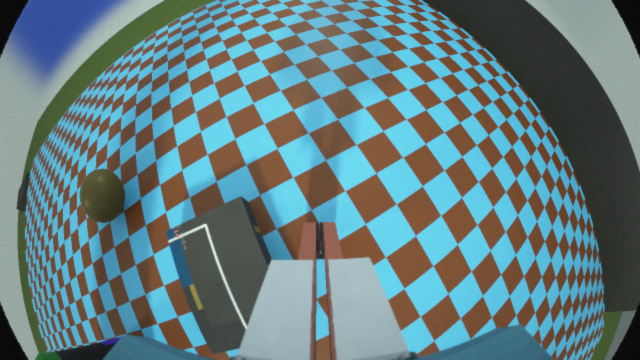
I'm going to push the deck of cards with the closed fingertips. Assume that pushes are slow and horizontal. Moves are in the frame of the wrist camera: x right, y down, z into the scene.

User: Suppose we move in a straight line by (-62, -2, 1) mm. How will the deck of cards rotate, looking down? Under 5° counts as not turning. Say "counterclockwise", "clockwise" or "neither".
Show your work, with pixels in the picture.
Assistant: The push goes from (319, 230) to (230, 225).
In the picture, it goes mostly left.
The center of mass is at (227, 279).
The push's line passes above the center of mass.
Pushing left, above the center of mass, turns it counterclockwise.
Answer: counterclockwise

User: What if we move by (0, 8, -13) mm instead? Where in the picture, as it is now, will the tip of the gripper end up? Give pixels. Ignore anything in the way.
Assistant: (319, 247)
